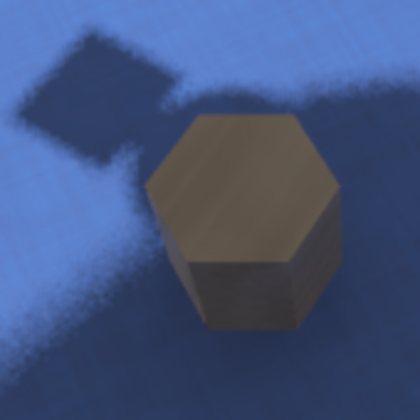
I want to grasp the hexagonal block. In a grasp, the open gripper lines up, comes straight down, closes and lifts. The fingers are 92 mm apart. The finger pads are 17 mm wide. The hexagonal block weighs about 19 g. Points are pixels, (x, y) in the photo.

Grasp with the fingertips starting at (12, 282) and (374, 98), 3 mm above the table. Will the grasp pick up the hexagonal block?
No.
